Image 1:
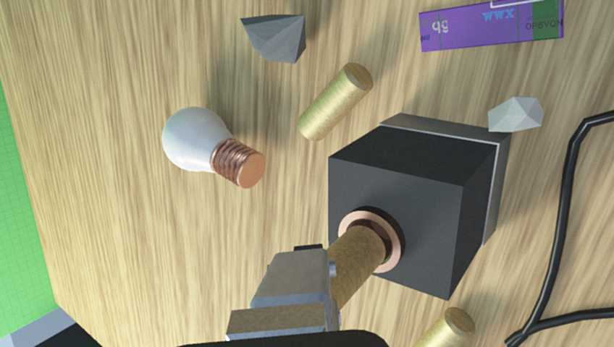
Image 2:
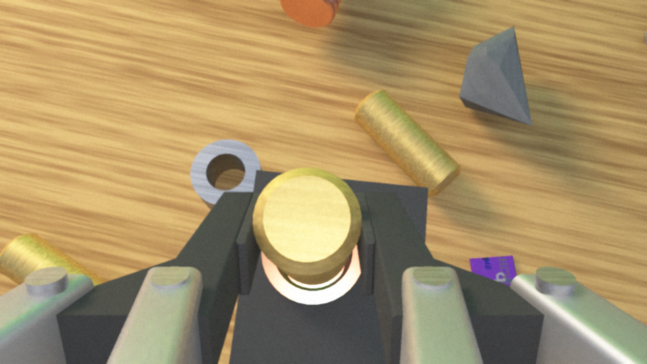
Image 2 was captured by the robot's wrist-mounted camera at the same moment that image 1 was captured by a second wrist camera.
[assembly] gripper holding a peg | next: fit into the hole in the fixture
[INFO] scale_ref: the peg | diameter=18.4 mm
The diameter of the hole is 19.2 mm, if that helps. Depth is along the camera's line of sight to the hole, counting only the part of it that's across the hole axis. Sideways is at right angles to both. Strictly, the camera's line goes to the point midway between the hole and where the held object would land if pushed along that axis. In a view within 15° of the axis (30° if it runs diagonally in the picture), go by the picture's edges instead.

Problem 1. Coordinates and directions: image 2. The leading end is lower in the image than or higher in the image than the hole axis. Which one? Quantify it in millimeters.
higher, 0.1 mm
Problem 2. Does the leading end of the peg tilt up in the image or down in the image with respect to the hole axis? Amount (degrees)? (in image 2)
0°
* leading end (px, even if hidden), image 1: (366, 244)
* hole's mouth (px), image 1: (368, 242)
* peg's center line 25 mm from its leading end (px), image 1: (334, 276)
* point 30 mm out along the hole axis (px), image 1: (329, 281)
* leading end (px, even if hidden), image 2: (313, 250)
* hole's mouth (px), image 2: (313, 250)
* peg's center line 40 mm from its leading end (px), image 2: (308, 226)
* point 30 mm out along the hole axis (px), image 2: (311, 235)
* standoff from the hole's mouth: 1.7 mm
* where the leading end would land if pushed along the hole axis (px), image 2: (313, 250)
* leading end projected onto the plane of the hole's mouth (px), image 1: (368, 242)
